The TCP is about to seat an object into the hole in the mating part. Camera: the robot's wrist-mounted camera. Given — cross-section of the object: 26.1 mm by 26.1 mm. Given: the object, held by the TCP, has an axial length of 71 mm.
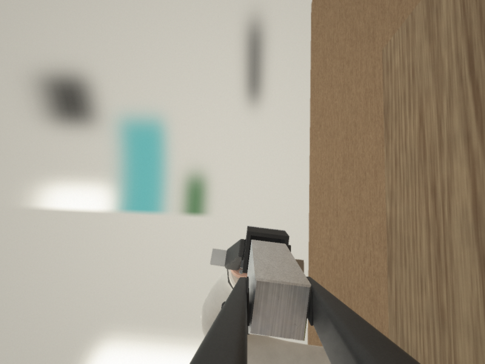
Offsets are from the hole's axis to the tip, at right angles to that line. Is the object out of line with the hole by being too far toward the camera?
Yes

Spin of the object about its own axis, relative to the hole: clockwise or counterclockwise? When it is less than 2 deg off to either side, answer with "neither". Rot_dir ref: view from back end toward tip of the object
neither

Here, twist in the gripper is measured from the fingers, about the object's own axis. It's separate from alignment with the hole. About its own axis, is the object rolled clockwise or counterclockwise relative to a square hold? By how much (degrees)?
Clockwise, 7.8 deg
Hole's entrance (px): [265, 254]
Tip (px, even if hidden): [266, 258]
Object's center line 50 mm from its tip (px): [274, 289]
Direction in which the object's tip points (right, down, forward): [0.01, -0.01, 1.00]

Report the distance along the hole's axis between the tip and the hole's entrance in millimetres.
Can't tell exactly at this size: probably 7 to 28 mm. A closer look would help.
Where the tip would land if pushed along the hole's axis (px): [264, 251]
